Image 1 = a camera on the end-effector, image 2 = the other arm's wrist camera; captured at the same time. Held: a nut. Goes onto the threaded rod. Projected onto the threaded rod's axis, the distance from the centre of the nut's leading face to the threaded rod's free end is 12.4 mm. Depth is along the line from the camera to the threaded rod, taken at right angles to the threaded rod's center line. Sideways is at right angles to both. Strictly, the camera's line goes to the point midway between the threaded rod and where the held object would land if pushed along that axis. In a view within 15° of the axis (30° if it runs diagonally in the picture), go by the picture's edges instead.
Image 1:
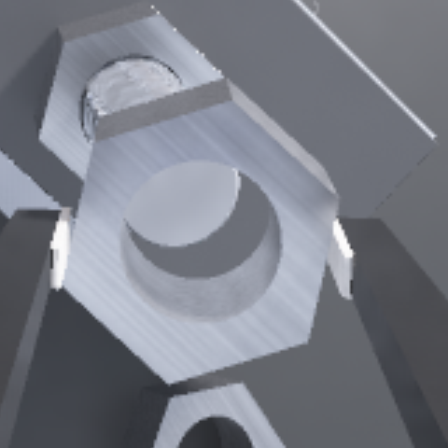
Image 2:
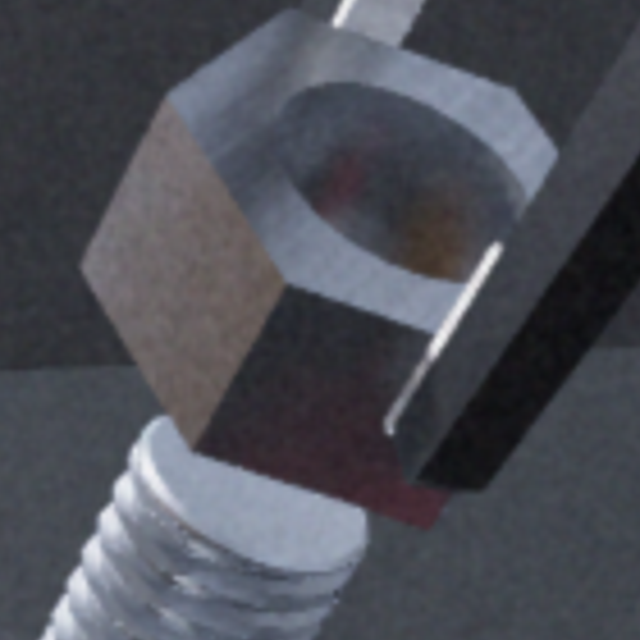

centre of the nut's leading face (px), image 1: (197, 205)
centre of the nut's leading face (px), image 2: (309, 348)
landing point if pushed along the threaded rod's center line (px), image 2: (243, 476)
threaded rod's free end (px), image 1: (177, 186)
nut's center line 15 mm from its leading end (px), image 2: (395, 201)
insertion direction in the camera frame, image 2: [-0.39, 0.75, 0.53]
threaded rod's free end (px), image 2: (257, 484)

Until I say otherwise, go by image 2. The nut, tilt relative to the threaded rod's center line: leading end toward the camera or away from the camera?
away

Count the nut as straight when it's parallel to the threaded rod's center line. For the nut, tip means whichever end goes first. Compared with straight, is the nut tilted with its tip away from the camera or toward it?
It's tilted with its tip away from the camera.
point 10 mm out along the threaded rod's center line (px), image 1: (188, 207)
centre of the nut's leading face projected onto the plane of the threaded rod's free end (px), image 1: (181, 179)
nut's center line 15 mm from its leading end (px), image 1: (200, 237)

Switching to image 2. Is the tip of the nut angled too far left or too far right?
Too far left

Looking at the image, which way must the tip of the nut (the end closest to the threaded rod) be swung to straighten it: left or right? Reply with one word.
right
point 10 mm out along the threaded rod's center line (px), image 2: (310, 381)
